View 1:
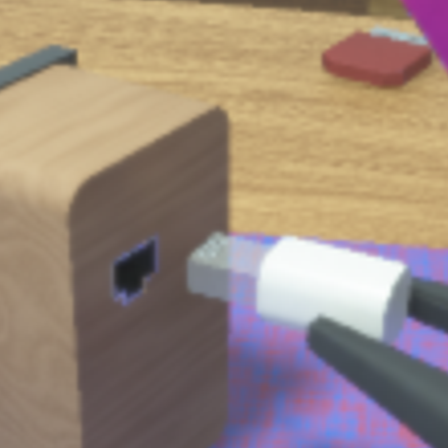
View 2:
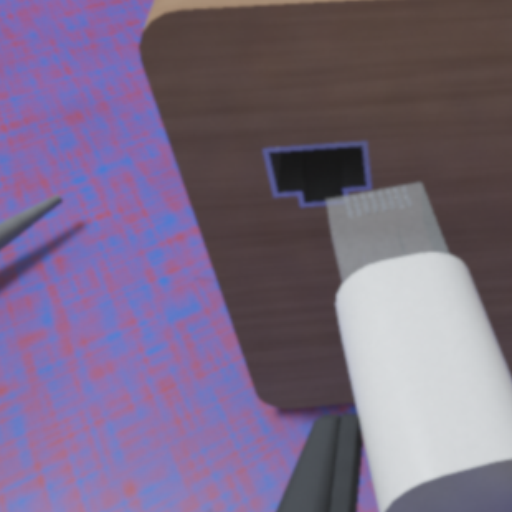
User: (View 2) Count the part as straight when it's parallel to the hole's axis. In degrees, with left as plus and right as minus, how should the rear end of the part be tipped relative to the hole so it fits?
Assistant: +9°
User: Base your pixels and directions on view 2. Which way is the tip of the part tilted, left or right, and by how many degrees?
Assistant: Left, 9 degrees
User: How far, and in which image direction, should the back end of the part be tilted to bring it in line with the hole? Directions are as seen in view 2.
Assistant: 9° to the left
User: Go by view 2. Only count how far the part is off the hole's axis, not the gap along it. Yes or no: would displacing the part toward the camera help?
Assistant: No
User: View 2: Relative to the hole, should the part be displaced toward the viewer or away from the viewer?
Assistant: Away from the viewer
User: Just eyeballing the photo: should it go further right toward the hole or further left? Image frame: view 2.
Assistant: It should go further left.
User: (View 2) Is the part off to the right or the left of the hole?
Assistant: It's off to the right.
